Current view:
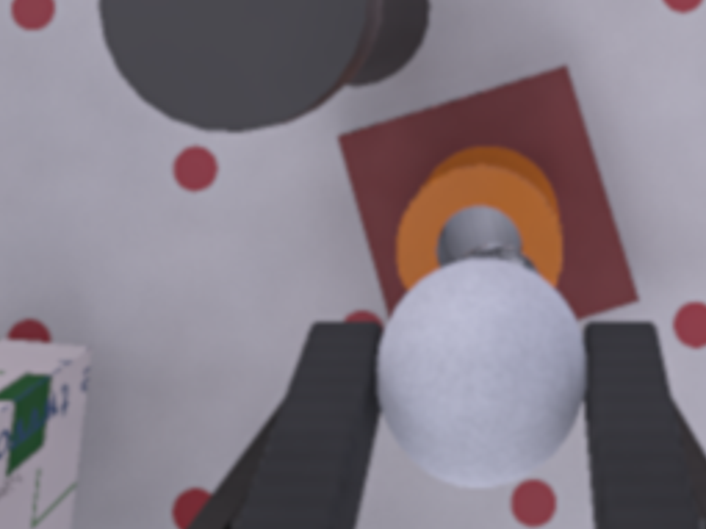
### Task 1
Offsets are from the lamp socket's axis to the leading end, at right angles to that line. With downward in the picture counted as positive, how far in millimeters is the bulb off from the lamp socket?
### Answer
-1 mm
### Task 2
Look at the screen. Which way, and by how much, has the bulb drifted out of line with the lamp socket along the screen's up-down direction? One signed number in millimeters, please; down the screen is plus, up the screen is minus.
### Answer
-1 mm
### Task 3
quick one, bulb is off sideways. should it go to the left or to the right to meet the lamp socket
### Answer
to the left
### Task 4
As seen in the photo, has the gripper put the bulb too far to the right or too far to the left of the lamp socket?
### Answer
It has put it too far to the right.
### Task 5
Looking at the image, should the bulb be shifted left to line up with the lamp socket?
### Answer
Yes
